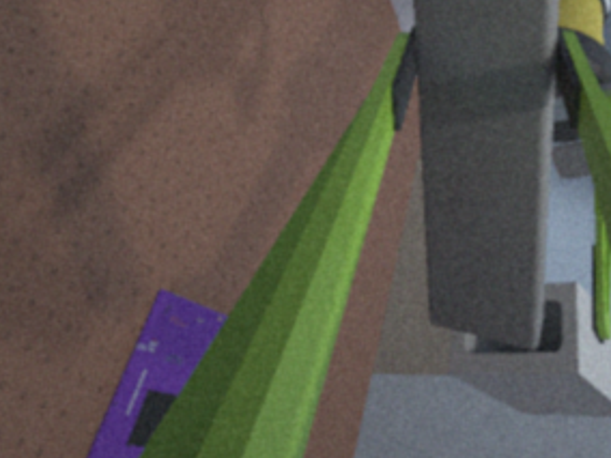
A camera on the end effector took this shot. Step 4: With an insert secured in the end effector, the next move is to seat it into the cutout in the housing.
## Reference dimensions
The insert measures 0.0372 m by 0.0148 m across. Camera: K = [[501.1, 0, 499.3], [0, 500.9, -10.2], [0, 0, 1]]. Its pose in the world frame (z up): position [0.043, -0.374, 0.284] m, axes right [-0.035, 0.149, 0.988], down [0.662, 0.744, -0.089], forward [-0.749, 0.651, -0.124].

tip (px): (486, 316)
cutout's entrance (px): (512, 326)
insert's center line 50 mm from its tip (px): (486, 196)
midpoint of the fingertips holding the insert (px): (486, 43)
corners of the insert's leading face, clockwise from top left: (442, 285), (544, 309), (536, 351), (426, 323)
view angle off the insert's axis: 38°
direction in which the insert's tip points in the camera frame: [-0.01, 0.95, 0.32]
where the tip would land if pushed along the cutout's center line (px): (515, 338)
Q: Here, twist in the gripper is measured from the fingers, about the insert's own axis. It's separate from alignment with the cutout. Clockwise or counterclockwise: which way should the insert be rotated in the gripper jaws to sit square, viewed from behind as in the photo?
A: Counterclockwise
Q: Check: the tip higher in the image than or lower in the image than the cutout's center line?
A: lower
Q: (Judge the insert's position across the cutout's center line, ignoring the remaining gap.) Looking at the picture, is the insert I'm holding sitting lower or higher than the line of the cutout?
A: lower
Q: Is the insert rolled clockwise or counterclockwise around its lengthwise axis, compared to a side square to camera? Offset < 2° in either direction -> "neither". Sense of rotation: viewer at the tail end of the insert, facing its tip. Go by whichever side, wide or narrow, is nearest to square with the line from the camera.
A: clockwise
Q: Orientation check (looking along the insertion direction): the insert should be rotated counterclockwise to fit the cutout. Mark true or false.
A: True
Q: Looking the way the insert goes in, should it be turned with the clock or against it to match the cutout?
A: Against it
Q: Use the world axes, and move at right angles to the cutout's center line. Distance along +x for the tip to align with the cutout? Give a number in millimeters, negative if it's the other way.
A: -4
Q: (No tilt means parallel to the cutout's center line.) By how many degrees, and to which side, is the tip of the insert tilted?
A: 21° to the left
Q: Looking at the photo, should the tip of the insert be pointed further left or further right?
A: It should be pointed further right.
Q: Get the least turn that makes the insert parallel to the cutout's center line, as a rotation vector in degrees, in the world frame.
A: [21, -6, 23]
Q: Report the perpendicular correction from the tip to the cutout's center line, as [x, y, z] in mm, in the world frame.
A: [-4.1, 0.3, -1.1]
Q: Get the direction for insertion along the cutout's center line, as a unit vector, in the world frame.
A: [0.00, 0.97, 0.24]
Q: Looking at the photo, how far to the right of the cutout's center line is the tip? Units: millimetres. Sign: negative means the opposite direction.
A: +1
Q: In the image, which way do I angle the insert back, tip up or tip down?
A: Tip up
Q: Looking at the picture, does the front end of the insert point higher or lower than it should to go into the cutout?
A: lower
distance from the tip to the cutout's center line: 4 mm
